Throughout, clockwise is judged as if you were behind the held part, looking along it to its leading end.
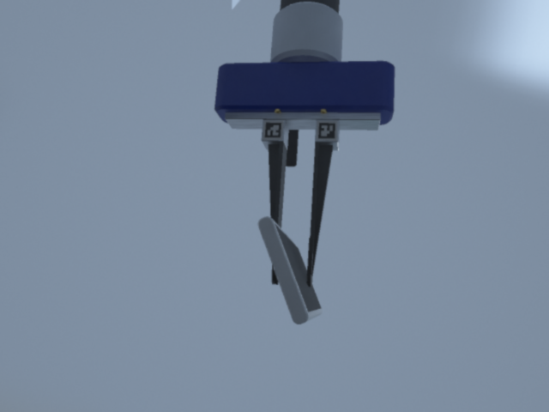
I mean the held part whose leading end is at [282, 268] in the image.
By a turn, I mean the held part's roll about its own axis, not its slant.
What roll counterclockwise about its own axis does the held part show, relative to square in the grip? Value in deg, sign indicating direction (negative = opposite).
-24
